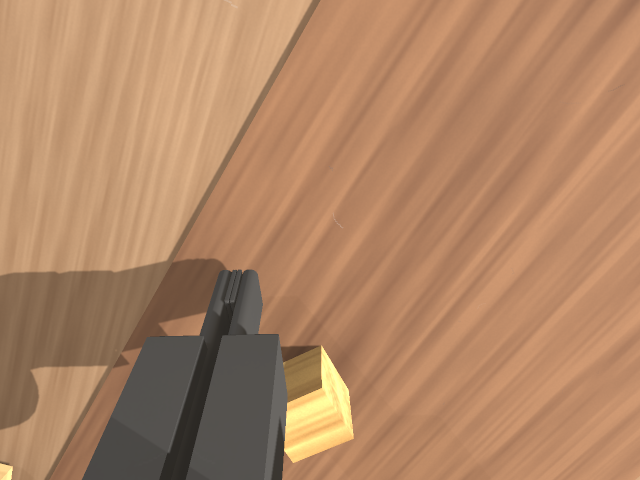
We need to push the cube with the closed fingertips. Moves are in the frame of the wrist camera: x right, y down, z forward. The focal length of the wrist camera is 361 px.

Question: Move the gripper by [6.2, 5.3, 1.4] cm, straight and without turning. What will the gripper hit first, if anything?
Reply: The cube
